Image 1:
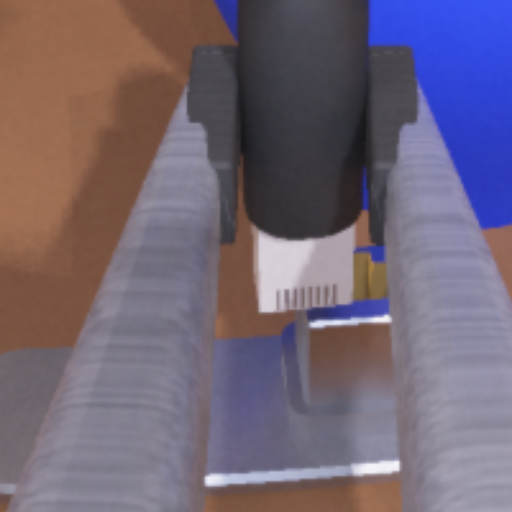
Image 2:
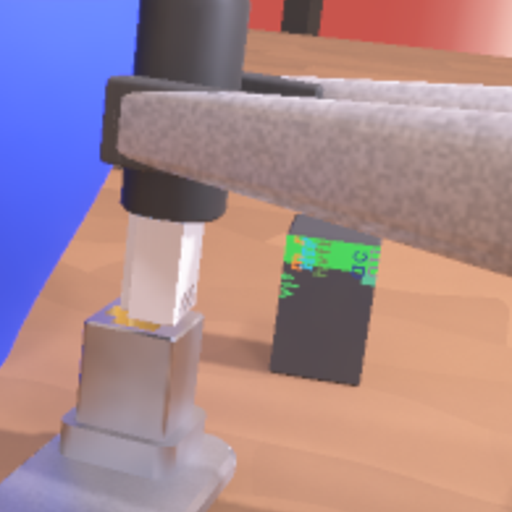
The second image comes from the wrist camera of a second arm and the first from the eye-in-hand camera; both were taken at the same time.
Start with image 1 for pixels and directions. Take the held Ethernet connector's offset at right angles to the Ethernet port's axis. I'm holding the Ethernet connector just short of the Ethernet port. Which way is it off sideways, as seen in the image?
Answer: Left.
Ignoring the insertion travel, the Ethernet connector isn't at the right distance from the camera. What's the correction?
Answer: Move it farther from the camera.
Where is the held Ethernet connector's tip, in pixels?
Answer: [302, 291]
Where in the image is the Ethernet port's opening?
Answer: [355, 282]
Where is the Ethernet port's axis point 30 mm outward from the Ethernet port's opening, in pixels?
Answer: [361, 99]
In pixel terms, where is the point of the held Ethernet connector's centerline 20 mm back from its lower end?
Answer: [302, 170]
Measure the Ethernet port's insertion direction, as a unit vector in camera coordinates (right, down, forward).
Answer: [-0.01, 0.84, 0.55]
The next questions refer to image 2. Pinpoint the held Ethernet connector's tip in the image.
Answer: [161, 312]
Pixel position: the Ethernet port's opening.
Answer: [145, 316]
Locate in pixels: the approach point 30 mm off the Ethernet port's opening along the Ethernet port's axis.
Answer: [166, 118]
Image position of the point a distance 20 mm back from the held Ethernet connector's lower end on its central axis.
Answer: [176, 175]
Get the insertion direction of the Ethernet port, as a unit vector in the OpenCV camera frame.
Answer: [-0.08, 0.96, 0.28]
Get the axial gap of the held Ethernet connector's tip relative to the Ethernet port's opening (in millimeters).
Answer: 4
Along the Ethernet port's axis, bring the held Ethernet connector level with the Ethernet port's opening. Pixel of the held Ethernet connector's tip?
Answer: [159, 336]
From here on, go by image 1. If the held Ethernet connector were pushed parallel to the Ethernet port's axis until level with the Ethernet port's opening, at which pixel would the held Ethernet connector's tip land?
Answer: [302, 311]
